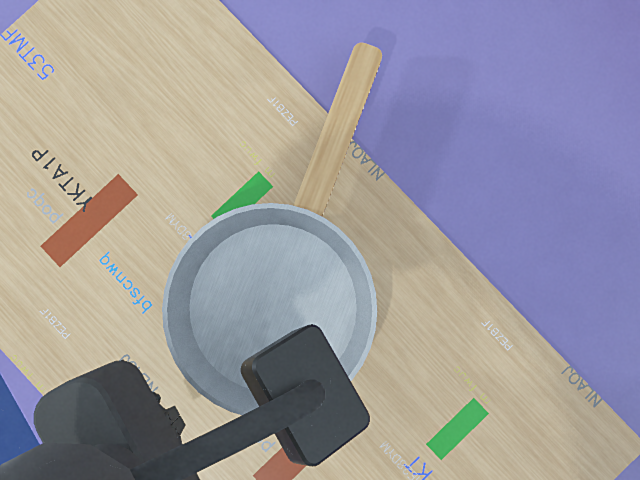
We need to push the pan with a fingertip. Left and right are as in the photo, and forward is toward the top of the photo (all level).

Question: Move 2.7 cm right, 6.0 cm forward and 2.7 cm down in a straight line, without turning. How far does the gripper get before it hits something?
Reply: About 2.2 cm
